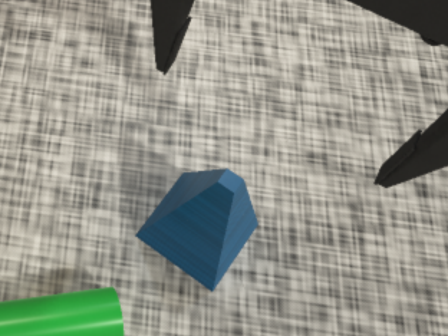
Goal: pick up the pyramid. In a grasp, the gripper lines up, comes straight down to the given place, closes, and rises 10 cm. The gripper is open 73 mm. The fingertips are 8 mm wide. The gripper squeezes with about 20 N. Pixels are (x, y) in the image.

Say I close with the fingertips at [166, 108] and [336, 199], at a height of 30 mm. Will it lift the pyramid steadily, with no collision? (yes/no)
no
